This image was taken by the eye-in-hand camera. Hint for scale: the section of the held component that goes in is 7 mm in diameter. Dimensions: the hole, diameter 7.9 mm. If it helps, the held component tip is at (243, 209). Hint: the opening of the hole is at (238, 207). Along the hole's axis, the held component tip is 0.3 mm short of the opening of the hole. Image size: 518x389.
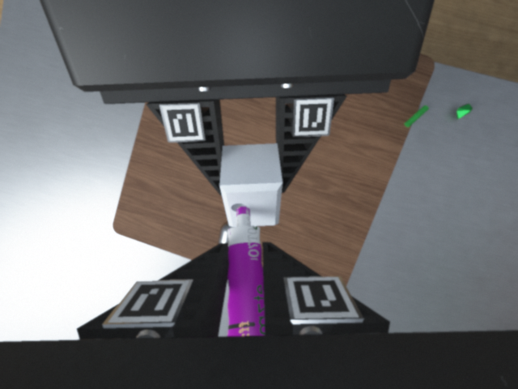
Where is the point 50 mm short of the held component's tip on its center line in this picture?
(247, 320)
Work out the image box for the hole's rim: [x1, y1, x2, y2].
[231, 203, 246, 212]
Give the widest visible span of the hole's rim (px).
16 px
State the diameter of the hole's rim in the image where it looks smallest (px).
9 px
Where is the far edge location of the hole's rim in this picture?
(239, 212)
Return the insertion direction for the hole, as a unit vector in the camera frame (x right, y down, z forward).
[-0.04, -0.79, 0.61]
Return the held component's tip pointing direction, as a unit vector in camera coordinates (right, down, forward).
[-0.08, -0.79, 0.60]
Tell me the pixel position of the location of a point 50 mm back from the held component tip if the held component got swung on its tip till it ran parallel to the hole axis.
(243, 320)
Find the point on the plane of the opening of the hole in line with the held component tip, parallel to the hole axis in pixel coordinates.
(243, 209)
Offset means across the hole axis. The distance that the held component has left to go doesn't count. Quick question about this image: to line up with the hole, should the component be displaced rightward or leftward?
It should be displaced leftward.
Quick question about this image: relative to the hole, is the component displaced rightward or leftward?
It's displaced rightward.
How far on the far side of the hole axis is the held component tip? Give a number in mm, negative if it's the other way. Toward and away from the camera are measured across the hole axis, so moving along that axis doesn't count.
1.4
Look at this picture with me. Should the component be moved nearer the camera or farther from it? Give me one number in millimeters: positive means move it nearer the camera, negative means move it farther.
+1.4 mm
